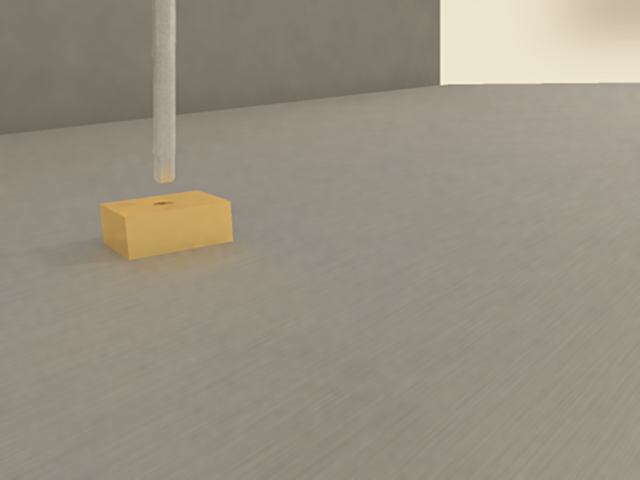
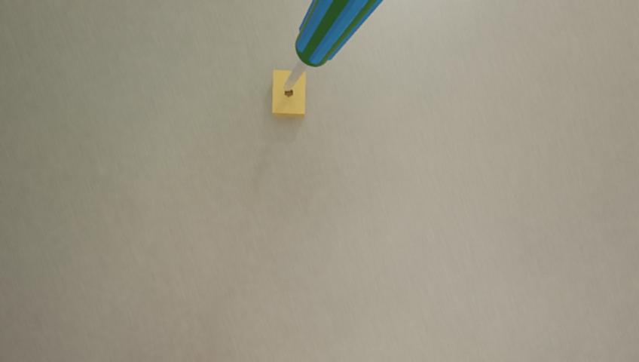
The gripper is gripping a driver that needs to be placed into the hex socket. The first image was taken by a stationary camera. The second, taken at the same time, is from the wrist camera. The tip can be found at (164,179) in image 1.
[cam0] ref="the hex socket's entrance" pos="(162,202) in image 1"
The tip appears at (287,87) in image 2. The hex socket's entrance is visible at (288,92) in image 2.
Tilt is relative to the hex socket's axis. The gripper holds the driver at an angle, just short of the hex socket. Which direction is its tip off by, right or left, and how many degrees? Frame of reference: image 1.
Left, 4 degrees
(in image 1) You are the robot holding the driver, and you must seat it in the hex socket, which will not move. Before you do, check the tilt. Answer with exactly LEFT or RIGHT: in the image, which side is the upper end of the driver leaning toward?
RIGHT
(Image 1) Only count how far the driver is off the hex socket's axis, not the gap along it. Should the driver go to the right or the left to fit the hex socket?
It should go to the left.
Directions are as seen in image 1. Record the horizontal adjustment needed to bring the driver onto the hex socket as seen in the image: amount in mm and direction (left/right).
1 mm left
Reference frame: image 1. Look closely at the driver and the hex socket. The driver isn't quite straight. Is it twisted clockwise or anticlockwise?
clockwise
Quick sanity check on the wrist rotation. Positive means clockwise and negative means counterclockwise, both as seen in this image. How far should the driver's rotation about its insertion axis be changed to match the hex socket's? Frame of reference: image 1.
-15°
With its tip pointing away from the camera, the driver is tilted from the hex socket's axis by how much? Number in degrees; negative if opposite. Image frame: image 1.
+14
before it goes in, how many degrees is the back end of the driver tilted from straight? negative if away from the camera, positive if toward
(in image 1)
+14°
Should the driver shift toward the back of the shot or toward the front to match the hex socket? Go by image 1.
Toward the front
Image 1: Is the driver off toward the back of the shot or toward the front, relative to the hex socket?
Toward the back
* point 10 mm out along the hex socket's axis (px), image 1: (160,174)
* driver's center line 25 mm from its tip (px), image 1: (164,111)
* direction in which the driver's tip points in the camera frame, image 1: [-0.09, 0.89, 0.45]
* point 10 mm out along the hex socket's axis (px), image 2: (288,88)
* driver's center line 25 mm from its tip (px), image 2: (293,77)
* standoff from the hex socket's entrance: 8 mm
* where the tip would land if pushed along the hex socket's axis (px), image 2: (287,90)
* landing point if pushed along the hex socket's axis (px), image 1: (166,201)
